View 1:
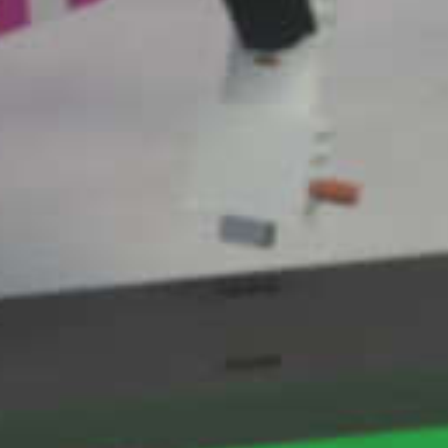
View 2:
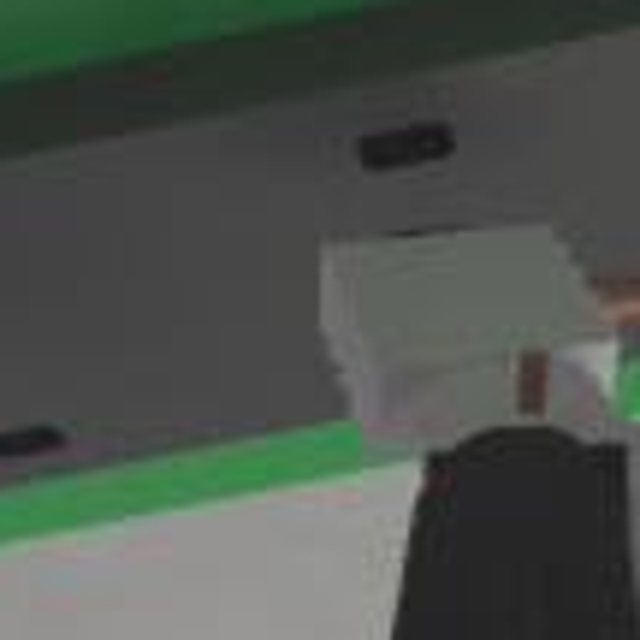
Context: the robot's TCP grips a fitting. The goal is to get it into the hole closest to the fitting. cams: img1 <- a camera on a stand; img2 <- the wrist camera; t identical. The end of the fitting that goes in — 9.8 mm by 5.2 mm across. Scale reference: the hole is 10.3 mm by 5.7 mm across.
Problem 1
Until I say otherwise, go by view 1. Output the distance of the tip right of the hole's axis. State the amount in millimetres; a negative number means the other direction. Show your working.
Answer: Tip at (245, 243), hole at (249, 289)
Gap along the axis ≈ 10.4 mm
Pushed straight in, it lands at (250, 297)
Its miss has a component of 0.2 px right
Scale that way ≈ 5.47 px/mm
Offset = 0.2 / 5.47 = 0.0 mm
=> 0.0
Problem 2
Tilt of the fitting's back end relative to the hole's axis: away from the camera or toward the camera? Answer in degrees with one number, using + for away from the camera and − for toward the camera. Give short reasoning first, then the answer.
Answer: If it were straight, the fitting would be seen about 71° from end-on
It's seen about 85° from end-on
Its back end leans 85 - 71 = 14° away from the camera, so its tip points toward the camera
=> 14
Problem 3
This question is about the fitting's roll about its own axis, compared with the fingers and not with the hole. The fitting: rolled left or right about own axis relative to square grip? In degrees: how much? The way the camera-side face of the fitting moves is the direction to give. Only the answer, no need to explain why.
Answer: left, 24°
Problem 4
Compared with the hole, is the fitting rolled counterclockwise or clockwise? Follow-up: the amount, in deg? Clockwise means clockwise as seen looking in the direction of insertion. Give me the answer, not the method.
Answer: clockwise, 19°
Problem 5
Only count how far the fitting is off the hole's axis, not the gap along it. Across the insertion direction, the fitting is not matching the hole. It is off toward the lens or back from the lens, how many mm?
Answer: Toward the lens, 4.4 mm.
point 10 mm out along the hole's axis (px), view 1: (244, 238)
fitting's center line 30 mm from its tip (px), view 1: (272, 82)
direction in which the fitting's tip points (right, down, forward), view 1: [-0.16, 0.99, -0.03]
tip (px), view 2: (424, 249)
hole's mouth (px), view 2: (405, 147)
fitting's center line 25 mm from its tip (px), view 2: (500, 397)
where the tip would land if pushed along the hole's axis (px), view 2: (416, 174)
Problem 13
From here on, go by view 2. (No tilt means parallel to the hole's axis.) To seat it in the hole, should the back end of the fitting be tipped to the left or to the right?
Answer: left
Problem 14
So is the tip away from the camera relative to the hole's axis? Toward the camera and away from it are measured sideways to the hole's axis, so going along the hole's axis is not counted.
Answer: yes
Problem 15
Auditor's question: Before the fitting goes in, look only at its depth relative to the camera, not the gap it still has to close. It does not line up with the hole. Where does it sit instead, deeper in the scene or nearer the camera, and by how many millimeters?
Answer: Deeper in the scene, 4.3 mm
